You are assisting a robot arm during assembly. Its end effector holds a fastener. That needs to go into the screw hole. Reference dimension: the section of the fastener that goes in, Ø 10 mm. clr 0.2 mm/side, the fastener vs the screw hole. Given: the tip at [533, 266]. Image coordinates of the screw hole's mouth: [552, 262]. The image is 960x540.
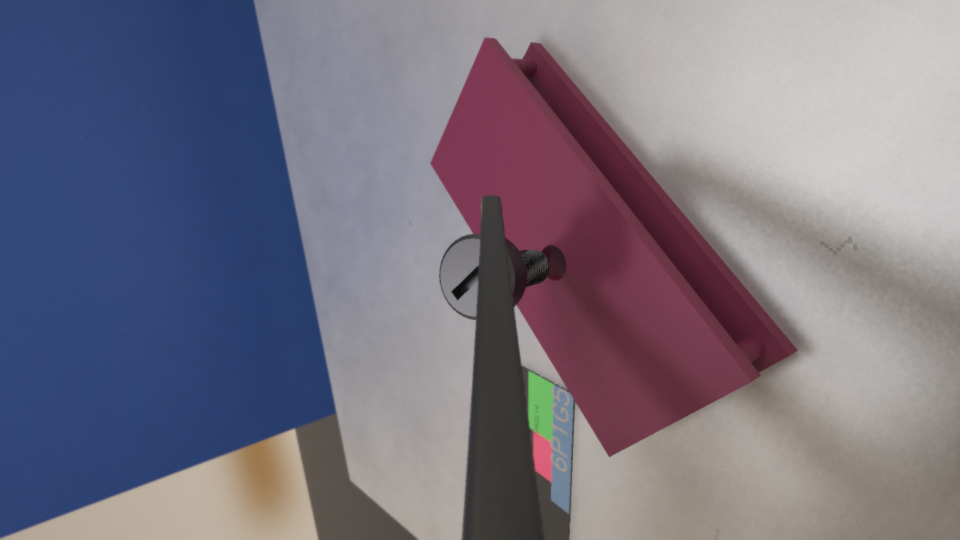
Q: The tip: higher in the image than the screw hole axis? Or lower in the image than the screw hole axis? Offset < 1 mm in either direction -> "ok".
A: ok
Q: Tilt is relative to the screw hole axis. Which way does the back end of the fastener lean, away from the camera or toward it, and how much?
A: Toward the camera, 25.4 degrees.
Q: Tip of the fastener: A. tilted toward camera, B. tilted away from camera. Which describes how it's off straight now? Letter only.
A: B
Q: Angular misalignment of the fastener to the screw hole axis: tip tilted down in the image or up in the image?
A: Down
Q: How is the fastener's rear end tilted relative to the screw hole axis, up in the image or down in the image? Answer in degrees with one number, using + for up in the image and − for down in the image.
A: 1.6
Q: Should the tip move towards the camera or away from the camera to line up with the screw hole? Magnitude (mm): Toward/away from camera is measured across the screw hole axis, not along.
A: Away, 0.6 mm
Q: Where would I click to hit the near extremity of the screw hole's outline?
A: [565, 259]
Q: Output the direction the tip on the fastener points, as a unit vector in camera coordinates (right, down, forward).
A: [0.48, -0.08, 0.87]
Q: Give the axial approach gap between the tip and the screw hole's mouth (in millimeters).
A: 7.9 mm
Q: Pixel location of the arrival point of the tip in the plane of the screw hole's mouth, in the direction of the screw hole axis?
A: [554, 261]
